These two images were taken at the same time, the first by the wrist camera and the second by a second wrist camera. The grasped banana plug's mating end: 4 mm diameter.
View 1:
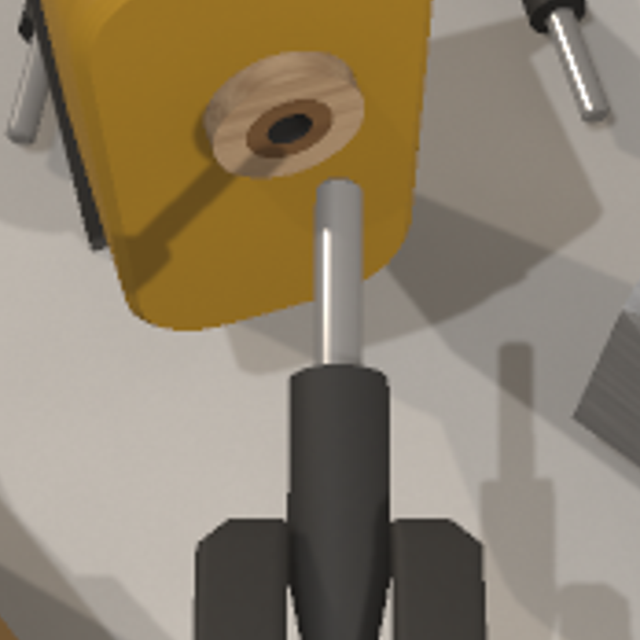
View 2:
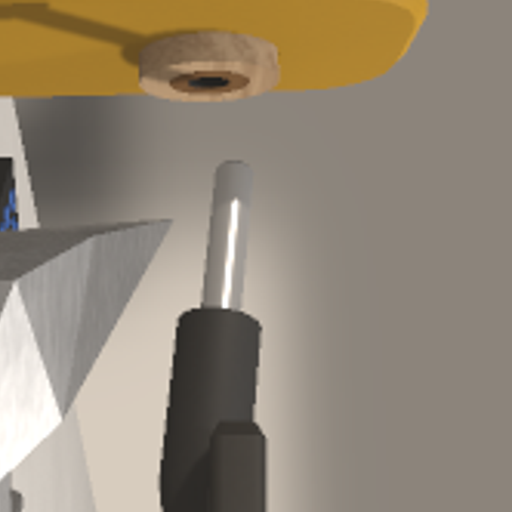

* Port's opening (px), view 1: [289, 129]
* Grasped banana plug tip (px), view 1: [338, 184]
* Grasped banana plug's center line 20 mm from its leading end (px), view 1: [338, 403]
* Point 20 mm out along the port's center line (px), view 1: [360, 313]
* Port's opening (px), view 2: [209, 82]
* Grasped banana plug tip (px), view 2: [235, 167]
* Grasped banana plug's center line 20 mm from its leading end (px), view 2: [217, 343]
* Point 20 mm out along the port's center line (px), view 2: [216, 274]
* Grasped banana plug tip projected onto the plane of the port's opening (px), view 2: [232, 87]
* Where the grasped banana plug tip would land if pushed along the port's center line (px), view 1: [308, 108]
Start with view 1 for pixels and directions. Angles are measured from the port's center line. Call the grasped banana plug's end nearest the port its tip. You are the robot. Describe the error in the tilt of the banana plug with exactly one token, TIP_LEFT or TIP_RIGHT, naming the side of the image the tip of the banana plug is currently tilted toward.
TIP_RIGHT
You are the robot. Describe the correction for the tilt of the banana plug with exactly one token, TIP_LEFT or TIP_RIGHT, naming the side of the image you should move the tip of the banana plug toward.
TIP_LEFT
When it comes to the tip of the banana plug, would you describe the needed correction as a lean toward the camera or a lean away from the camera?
Away
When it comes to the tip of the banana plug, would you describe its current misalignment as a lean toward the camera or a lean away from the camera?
Toward
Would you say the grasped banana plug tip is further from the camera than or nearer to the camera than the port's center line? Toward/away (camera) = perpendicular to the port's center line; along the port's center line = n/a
Nearer
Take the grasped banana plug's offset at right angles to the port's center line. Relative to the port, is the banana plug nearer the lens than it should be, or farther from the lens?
Nearer
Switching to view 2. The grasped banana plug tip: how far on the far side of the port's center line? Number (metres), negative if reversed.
0.0019
